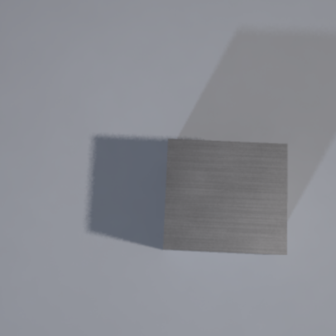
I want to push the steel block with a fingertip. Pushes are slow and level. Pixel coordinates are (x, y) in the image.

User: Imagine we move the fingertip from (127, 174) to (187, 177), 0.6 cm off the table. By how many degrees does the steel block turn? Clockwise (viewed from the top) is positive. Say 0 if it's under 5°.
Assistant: 11
